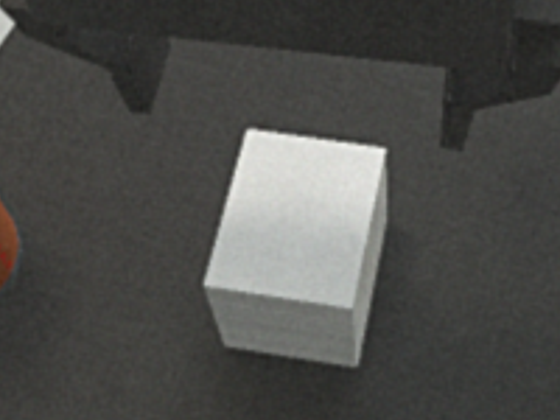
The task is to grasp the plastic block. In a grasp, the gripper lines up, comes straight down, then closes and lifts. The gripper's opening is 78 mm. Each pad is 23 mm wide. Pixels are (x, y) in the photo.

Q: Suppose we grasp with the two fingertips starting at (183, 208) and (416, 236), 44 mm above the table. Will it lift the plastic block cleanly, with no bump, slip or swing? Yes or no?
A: Yes
